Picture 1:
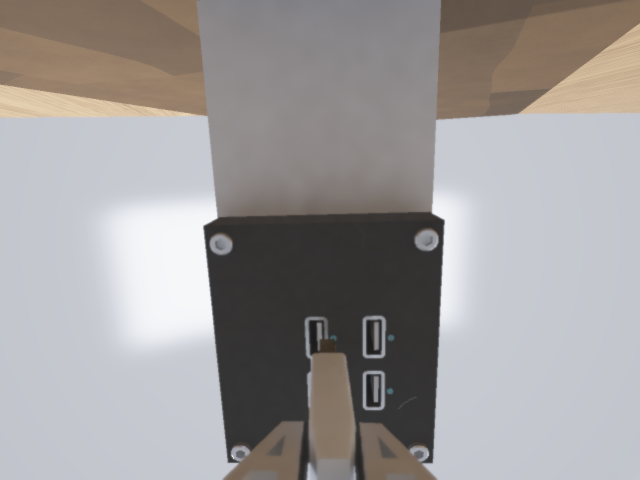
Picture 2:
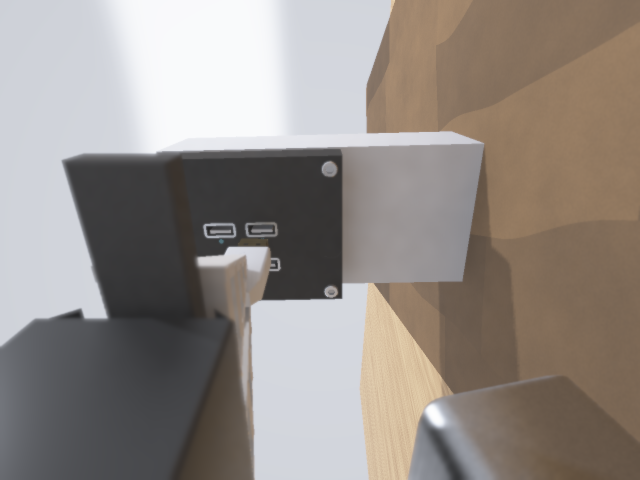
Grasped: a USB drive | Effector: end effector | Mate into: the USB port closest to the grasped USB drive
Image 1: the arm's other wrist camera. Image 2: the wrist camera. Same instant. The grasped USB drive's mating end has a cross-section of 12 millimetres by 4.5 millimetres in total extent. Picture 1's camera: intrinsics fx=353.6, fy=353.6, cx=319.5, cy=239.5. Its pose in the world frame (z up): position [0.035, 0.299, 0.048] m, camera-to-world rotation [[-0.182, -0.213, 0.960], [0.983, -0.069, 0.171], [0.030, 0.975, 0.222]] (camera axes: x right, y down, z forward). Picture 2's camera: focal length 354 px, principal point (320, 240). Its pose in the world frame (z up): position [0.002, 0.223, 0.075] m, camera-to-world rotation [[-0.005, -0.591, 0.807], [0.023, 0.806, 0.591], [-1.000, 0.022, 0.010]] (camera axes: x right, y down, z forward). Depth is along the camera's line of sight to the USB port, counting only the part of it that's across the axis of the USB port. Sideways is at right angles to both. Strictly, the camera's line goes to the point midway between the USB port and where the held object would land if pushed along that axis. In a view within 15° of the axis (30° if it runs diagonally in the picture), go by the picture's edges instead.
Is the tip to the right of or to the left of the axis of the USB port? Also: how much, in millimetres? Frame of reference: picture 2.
Left, 0.5 mm

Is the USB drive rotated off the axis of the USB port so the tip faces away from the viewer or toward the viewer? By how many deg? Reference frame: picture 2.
Toward, 2°

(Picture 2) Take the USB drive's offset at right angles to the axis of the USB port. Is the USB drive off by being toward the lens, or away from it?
Away from the lens, 4.0 mm.

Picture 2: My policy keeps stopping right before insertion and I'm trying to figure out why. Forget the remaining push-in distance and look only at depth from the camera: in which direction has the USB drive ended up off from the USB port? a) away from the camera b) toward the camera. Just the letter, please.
a

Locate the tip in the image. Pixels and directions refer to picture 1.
(327, 356)

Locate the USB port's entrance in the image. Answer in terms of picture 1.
(316, 338)

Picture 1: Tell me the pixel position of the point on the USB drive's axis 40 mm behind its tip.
(332, 472)

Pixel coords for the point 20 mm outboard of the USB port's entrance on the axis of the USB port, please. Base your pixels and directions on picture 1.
(313, 375)

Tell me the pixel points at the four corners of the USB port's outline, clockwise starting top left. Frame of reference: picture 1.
(308, 320), (324, 319), (325, 355), (309, 355)

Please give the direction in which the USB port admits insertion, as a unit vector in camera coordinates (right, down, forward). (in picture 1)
[0.03, -0.22, 0.97]

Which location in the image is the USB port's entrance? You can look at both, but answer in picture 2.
(261, 229)

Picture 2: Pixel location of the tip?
(254, 243)

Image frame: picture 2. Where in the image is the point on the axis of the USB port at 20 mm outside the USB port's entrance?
(254, 248)

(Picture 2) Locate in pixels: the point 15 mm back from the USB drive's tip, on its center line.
(248, 259)

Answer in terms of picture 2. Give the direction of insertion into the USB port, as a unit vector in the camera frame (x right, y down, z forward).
[0.00, -0.40, 0.91]

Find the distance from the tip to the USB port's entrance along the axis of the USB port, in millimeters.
7.3 mm

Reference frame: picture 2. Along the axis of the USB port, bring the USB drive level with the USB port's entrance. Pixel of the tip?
(257, 236)

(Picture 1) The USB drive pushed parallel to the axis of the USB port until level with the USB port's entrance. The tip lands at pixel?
(327, 344)

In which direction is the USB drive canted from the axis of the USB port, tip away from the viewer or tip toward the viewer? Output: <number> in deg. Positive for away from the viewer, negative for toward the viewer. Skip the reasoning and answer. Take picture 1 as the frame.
0
